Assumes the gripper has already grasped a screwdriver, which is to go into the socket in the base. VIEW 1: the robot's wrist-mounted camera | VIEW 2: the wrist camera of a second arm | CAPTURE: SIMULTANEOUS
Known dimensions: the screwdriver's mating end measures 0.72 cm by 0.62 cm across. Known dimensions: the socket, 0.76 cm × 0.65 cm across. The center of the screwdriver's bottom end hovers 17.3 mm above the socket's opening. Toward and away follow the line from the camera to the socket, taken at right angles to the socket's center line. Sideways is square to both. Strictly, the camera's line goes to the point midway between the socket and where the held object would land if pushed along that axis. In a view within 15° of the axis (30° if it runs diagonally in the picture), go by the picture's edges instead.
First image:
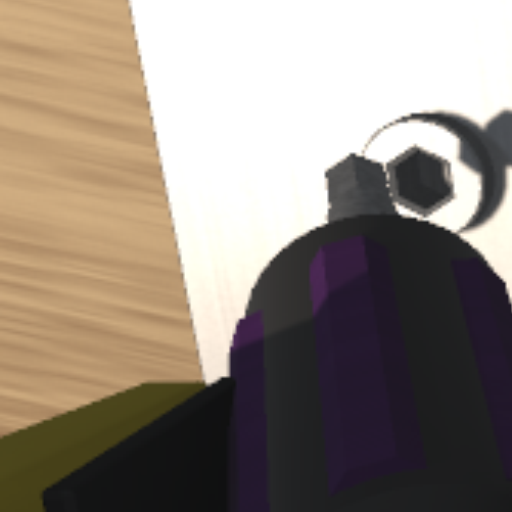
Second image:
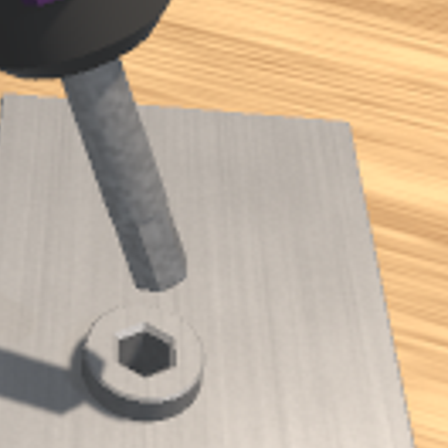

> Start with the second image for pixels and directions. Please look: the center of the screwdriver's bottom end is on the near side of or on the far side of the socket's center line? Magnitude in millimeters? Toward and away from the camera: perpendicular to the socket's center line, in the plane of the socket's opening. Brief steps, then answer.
The second image: tip at [162, 277], socket at [144, 349]
The first image: tip at [357, 180], socket at [420, 181]
Let g be the gap along the axis, d the offset away from the second image's camera, and s the offset to the right in the second image
s ≈ 0.9 mm
In the second image it looks 8.6 mm out along the axis: 0.65 g + 0.76 d = 8.6
In the first image it looks -3.3 mm across the axis (down is positive): 0.84 d - 0.54 s = -3.3
Solving: g = 17.1 mm, d = -3.4 mm
Final answer: 3.4 mm to the near side
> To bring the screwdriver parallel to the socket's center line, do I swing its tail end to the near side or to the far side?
near side
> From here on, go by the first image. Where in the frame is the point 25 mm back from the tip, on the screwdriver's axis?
[373, 280]
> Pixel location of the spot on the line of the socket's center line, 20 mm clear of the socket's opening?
[356, 216]
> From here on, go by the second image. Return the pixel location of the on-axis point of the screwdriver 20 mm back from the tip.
[112, 132]
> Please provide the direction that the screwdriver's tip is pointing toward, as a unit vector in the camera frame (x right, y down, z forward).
[0.32, 0.90, 0.30]
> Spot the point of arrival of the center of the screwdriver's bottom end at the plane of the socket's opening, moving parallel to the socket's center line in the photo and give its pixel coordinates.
[148, 372]
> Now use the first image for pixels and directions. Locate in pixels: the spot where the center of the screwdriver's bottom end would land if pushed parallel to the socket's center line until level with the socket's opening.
[412, 153]
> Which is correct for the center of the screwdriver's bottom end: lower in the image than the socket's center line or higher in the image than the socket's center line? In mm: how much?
3.4 mm higher
